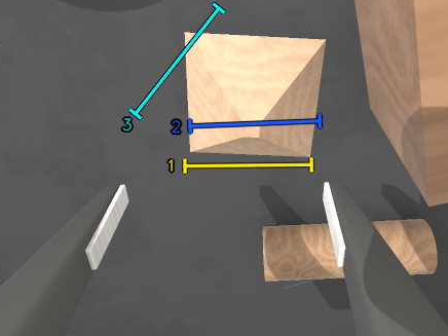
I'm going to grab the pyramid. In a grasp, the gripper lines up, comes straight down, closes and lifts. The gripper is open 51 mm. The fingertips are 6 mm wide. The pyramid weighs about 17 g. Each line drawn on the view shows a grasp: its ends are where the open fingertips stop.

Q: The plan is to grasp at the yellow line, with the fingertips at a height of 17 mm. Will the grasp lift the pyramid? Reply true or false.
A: false
